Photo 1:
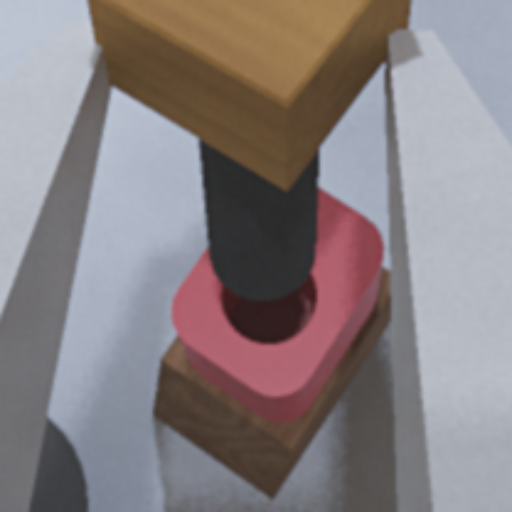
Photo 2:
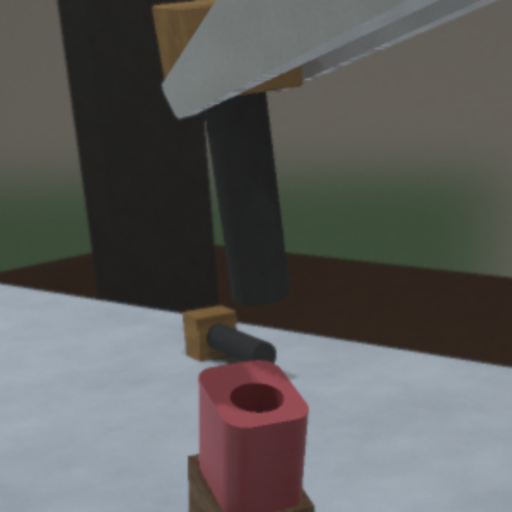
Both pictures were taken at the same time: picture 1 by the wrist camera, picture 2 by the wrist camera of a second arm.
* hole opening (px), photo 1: [269, 295]
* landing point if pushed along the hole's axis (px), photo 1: [269, 296]
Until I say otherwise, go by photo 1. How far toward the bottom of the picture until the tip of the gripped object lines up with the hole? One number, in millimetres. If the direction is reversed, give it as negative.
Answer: -0.2
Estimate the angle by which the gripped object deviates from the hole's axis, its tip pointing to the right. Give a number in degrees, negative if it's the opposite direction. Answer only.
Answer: -1
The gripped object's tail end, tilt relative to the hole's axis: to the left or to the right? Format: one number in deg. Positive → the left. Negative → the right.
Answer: -1
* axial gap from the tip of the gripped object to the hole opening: 35.0 mm
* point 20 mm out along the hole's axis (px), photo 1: [265, 270]
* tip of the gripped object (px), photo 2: [261, 295]
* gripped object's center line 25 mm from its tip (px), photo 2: [249, 206]
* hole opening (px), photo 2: [257, 397]
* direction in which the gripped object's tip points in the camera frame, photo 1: [-0.01, 0.59, 0.80]
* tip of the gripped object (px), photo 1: [262, 250]
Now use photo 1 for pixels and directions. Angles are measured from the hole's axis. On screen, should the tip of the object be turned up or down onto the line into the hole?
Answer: up
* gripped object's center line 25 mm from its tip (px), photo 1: [260, 171]
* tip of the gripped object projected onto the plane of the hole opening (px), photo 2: [257, 397]
